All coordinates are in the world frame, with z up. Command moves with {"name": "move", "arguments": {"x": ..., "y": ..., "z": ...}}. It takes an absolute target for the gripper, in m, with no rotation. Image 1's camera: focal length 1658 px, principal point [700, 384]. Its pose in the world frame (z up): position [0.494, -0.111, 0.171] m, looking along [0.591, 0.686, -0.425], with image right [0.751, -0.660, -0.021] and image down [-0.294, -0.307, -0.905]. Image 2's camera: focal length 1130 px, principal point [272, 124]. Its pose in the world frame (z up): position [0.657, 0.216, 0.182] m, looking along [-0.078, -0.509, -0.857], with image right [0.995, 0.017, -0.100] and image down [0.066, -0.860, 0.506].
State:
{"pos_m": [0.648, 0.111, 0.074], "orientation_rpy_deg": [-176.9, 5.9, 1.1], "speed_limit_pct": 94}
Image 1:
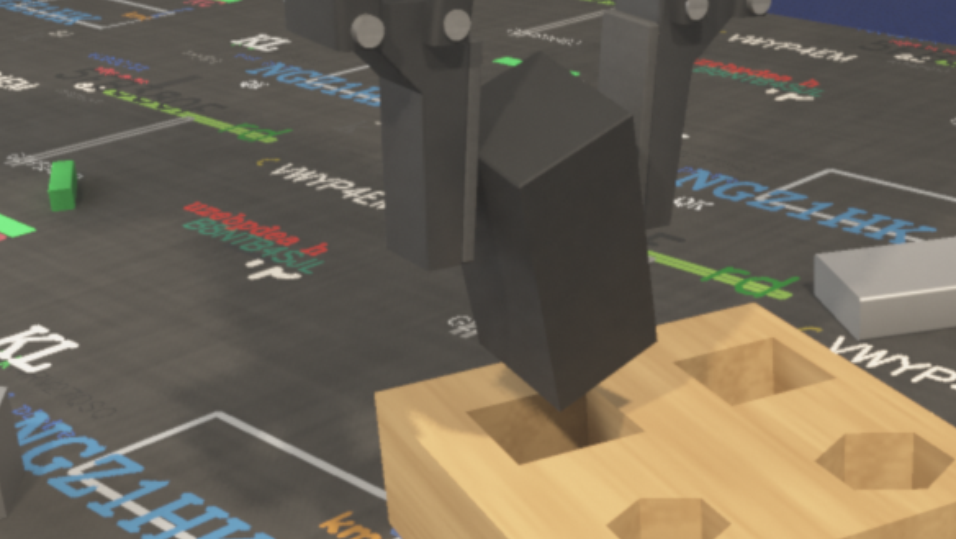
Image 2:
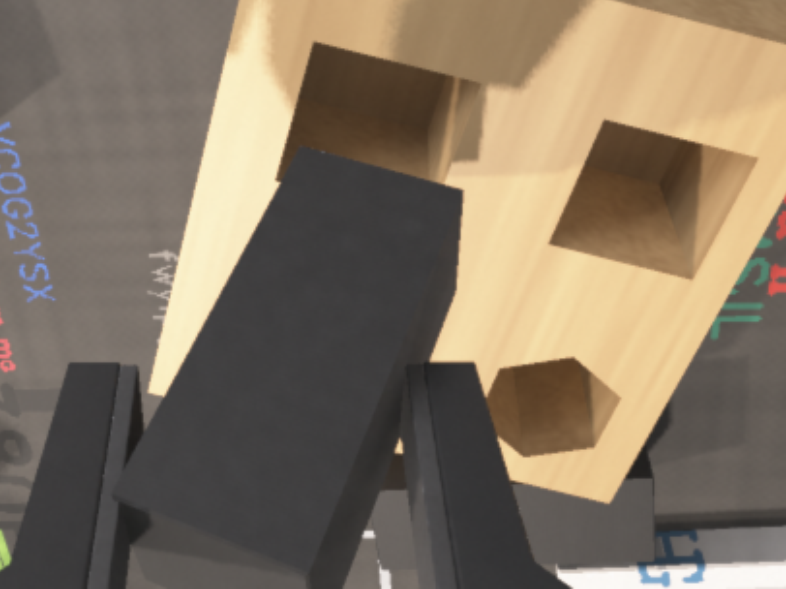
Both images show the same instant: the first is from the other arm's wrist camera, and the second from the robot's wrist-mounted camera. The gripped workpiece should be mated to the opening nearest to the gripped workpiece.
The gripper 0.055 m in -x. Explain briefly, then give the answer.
Now at [0.648, 0.111, 0.074]
Move by [-0.055, 0.000, 0.000]
x: 0.648 - 0.055 = 0.593
y: 0.111 + 0.000 = 0.111
z: 0.074 + 0.000 = 0.074
So: {"name": "move", "arguments": {"x": 0.593, "y": 0.111, "z": 0.074}}

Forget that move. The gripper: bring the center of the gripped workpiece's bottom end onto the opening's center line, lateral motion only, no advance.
{"name": "move", "arguments": {"x": 0.646, "y": 0.115, "z": 0.074}}

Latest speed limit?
94%
